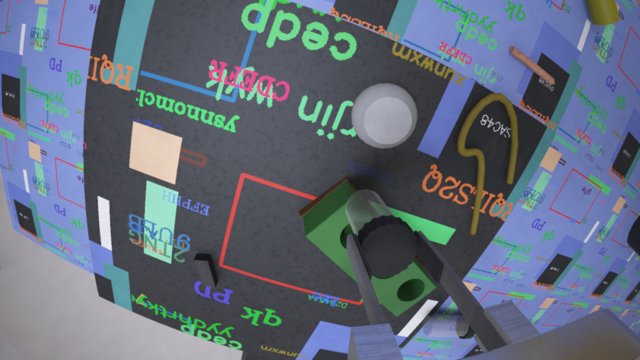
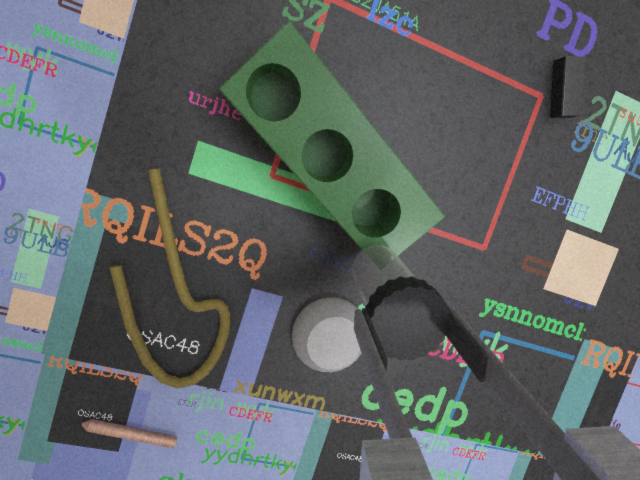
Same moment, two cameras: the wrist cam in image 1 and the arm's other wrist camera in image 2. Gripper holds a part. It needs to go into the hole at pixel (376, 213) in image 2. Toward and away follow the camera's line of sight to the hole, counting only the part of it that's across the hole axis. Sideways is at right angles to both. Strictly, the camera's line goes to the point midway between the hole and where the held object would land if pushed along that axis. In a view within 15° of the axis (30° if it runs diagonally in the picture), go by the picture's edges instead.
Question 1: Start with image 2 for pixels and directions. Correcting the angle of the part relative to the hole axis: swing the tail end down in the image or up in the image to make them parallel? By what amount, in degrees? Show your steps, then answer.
Tip at (375, 267)
50 mm back along its center line: (401, 309)
If it were straight, that would be at (398, 305)
The difference has a component of 4.2 px down in the image
At about 2.08 px/mm, that's 4.2 / 2.08 = 2.0 mm
Its tail end leans asin(2.0 / 50) = 2° that way, so its tip points up in the image
Final answer: Up, 2 degrees
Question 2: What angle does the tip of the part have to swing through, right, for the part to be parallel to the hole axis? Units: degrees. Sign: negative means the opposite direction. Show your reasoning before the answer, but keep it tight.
Tip at (375, 267)
50 mm back along its center line: (401, 309)
If it were straight, that would be at (398, 305)
The difference has a component of 2.8 px right
At about 2.23 px/mm, that's 2.8 / 2.23 = 1.3 mm
Its tail end leans asin(1.3 / 50) = 1° that way, so its tip points left
Final answer: 1
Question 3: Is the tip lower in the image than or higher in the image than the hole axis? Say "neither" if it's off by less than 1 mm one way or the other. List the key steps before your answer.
Tip at (375, 267), hole at (376, 213)
Gap along the axis ≈ 7.9 mm
Pushed straight in, it lands at (372, 262)
Its miss has a component of 49.3 px down in the image
Scale that way ≈ 1.68 px/mm
Offset = 49.3 / 1.68 = 29.3 mm
Final answer: Lower
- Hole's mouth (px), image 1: (357, 236)
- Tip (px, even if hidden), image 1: (363, 206)
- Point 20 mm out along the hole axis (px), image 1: (363, 250)
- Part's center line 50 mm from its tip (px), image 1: (382, 240)
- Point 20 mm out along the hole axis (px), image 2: (384, 221)
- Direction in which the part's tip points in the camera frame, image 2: [-0.09, -0.30, 0.95]
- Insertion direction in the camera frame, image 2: [-0.06, -0.27, 0.96]
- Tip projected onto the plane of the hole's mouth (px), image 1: (361, 202)
